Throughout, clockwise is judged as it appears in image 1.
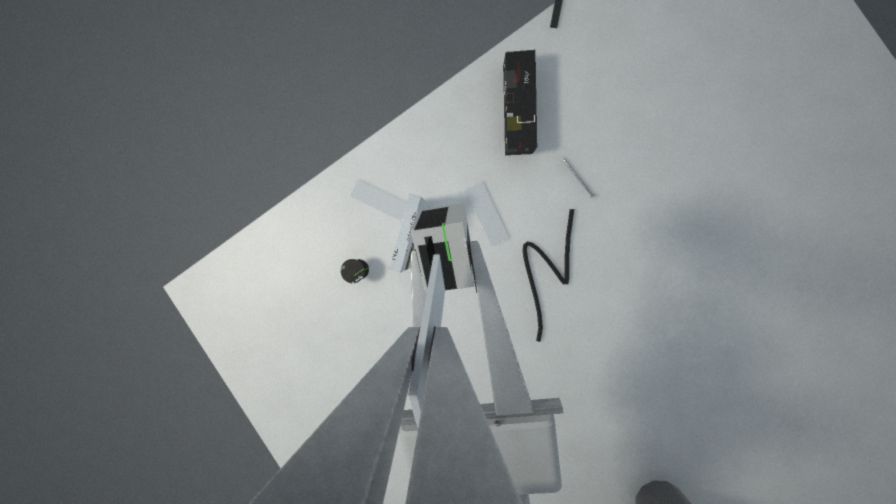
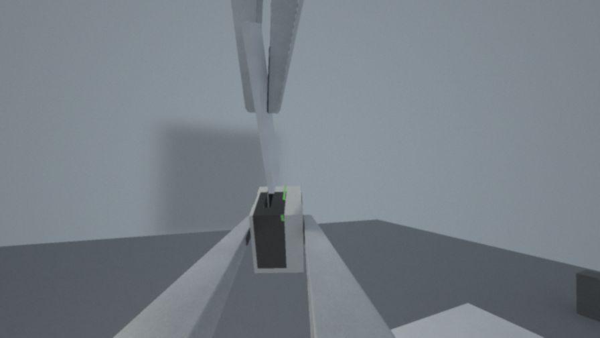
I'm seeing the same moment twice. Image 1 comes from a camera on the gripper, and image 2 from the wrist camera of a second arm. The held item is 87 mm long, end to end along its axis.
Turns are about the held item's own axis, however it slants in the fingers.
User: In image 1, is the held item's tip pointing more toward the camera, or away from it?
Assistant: Away
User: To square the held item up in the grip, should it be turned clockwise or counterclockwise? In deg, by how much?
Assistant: 5° clockwise
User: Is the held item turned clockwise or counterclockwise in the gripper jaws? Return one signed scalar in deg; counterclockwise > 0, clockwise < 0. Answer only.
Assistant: 5
